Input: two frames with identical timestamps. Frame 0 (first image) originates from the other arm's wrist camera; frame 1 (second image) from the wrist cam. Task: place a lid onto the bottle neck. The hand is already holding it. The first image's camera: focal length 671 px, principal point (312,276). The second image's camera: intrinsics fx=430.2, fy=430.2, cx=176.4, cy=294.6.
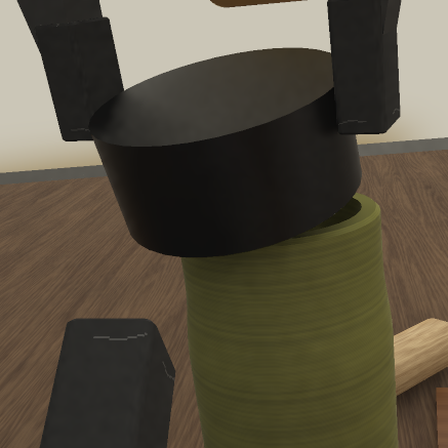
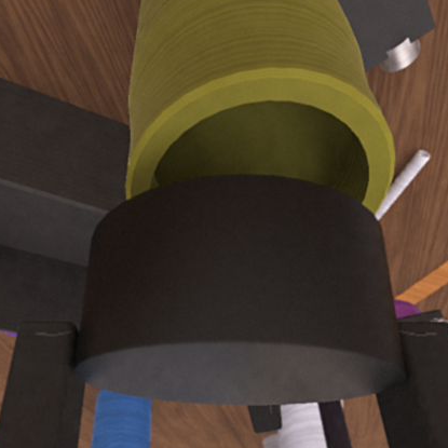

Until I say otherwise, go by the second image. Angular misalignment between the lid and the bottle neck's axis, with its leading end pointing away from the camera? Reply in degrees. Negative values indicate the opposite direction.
-14
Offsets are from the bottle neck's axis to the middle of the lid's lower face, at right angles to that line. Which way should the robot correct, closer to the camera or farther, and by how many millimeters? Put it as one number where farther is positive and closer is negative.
-8.1 mm
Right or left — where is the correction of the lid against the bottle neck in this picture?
Right
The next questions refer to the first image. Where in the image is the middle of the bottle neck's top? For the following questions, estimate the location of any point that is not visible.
(278,211)
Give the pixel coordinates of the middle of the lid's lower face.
(244,192)
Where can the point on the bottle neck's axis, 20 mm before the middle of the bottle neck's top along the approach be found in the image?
(270,132)
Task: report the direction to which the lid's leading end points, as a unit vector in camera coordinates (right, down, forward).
[0.19, 0.82, 0.55]
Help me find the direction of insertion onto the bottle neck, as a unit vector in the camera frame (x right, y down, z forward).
[0.08, 0.93, 0.35]
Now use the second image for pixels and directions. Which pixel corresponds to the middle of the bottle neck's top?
(255,202)
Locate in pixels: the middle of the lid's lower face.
(231,260)
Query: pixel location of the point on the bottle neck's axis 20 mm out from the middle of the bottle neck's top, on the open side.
(267,282)
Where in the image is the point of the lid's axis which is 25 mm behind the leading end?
(232,382)
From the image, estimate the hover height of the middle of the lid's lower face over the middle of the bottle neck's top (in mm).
7.2 mm
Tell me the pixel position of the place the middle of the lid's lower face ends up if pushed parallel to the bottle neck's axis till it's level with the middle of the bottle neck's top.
(228,234)
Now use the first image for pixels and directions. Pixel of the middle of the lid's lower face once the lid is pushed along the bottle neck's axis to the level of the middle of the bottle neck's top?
(248,221)
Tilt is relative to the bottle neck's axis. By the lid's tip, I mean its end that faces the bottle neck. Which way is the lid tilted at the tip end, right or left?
Right
